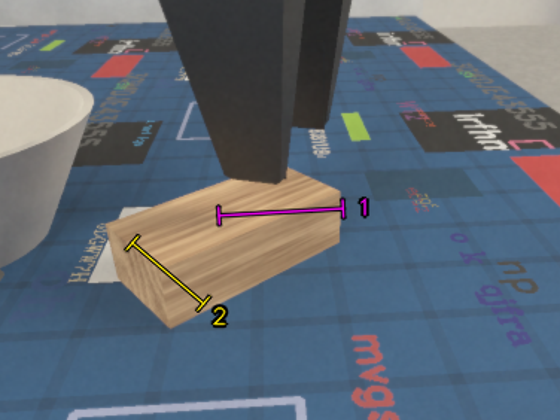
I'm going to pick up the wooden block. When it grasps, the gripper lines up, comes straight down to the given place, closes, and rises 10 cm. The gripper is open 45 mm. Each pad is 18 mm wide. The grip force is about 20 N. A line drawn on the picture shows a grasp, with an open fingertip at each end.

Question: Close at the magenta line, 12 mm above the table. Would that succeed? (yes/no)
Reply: no
